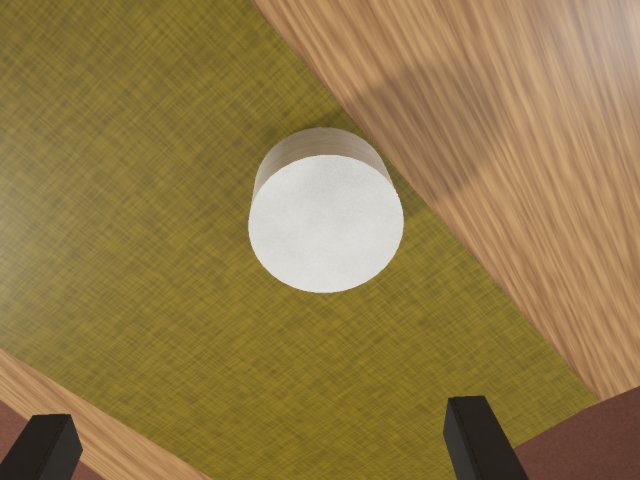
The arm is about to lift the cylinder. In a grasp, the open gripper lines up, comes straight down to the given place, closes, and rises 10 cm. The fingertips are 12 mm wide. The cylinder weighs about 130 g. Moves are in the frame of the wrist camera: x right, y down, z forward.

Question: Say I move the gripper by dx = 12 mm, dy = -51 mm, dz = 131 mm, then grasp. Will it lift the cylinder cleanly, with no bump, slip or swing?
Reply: Yes.
